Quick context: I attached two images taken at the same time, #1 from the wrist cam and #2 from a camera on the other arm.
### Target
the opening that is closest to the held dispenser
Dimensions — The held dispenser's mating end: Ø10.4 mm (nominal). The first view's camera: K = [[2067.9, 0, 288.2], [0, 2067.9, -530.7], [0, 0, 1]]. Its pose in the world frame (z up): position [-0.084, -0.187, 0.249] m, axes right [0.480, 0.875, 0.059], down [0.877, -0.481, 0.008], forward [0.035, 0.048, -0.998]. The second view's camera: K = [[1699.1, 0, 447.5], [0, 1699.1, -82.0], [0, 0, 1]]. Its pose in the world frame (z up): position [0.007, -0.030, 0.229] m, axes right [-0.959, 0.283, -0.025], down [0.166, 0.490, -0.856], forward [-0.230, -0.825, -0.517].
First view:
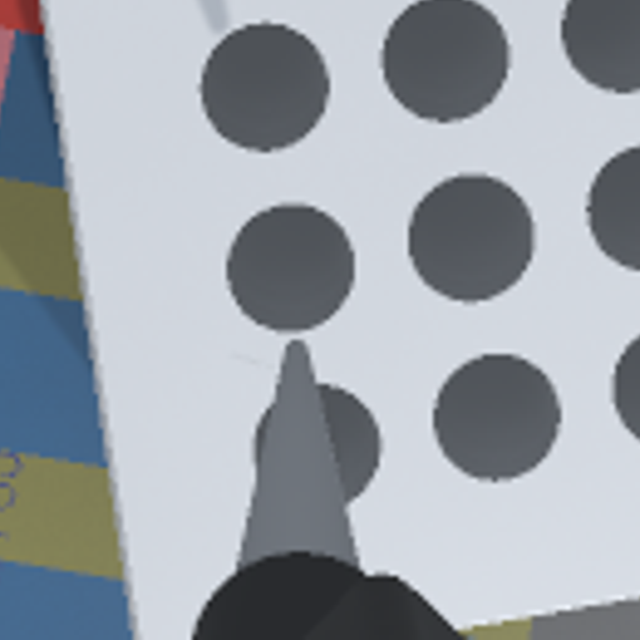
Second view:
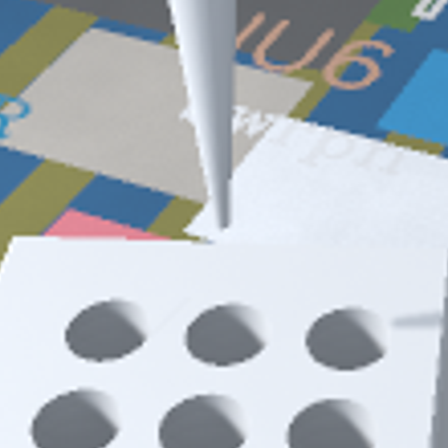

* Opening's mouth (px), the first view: (291,268)
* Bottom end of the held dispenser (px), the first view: (296,350)
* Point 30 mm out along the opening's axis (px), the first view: (312,411)
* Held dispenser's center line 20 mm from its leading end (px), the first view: (297,460)
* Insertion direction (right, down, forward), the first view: [-0.06, -0.01, 1.00]
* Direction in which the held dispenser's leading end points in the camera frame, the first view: [0.00, 0.00, 1.00]
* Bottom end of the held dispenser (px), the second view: (222,224)
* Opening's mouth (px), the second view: (228,334)
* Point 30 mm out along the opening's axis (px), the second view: (208,174)
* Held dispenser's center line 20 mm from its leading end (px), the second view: (212,106)
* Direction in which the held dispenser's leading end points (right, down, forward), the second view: [0.00, 0.88, 0.47]
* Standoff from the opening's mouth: 20.4 mm
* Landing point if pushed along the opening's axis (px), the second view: (235,331)
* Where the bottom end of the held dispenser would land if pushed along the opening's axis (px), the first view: (283,259)
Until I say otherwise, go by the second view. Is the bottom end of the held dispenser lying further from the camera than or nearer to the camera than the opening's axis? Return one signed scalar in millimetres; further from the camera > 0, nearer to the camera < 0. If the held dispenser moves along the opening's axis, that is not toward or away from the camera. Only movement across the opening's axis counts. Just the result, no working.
0.3
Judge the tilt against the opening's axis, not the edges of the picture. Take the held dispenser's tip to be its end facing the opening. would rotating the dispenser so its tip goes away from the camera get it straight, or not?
yes
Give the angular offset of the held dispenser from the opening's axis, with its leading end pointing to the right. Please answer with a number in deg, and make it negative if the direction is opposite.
-2
